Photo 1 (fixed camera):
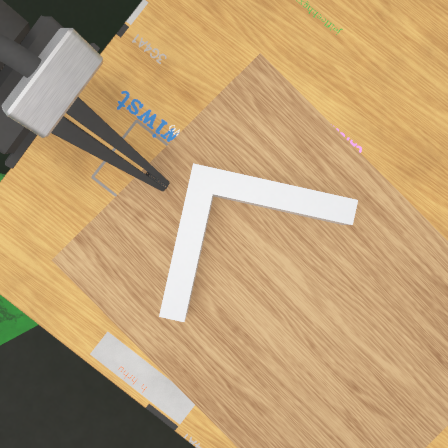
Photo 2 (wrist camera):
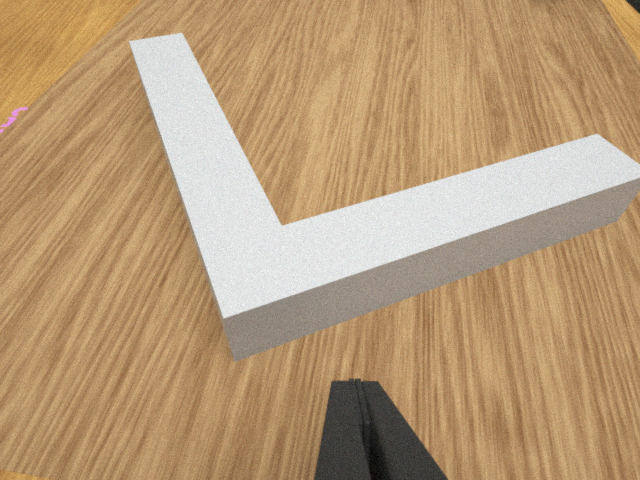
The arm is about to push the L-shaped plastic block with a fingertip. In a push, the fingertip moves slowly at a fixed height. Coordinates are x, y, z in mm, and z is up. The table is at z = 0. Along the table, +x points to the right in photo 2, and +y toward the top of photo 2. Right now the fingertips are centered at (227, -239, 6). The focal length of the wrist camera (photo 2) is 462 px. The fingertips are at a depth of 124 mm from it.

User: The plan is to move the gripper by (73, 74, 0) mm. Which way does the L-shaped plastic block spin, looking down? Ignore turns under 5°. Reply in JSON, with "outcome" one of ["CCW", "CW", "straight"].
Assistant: {"outcome": "CCW"}

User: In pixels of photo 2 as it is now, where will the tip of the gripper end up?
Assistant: (537, 209)
